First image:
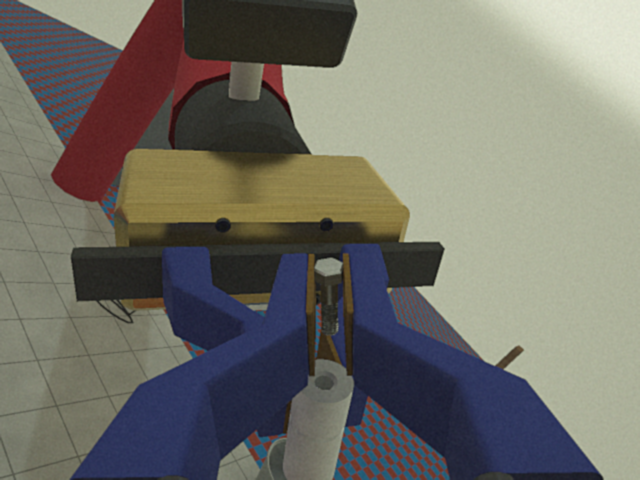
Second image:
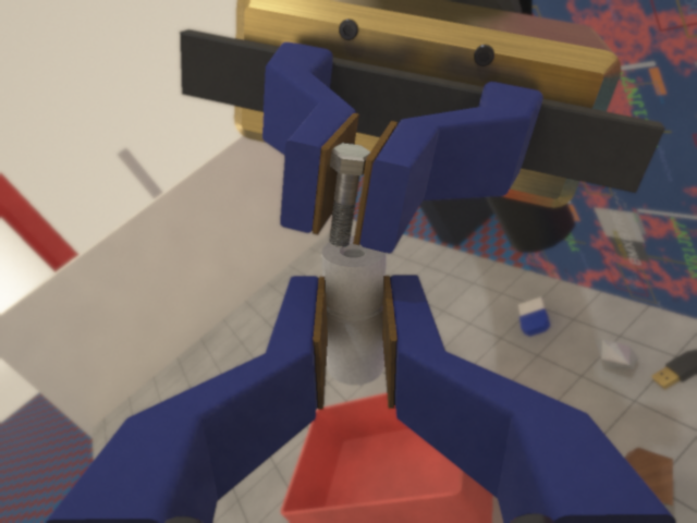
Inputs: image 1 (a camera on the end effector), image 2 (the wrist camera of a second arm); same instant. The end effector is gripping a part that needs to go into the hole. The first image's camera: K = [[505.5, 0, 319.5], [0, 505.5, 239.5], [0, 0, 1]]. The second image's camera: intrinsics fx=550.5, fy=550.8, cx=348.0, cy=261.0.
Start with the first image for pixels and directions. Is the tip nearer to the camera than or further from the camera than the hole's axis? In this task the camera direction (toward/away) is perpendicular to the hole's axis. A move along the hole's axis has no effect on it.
Further
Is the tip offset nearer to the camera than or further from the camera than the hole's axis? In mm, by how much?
9.2 mm further
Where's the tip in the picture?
(329, 330)
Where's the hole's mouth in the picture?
(324, 380)
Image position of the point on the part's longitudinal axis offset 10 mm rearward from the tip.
(329, 295)
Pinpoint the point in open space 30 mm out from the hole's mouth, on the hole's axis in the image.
(345, 267)
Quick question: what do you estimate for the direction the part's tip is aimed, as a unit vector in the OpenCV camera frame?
[0.02, 0.87, 0.49]
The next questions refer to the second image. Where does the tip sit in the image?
(339, 242)
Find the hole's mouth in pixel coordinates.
(353, 250)
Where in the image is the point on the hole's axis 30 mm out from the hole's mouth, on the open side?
(352, 100)
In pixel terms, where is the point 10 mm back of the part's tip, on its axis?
(346, 193)
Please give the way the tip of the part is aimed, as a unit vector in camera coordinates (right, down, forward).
[-0.13, 0.84, 0.53]
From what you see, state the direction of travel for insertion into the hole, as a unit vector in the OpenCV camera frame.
[0.02, 0.87, 0.50]
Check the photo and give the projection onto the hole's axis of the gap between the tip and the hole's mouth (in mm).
6.6
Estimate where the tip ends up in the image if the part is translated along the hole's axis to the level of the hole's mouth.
(340, 273)
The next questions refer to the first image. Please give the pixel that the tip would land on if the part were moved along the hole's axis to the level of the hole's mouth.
(326, 351)
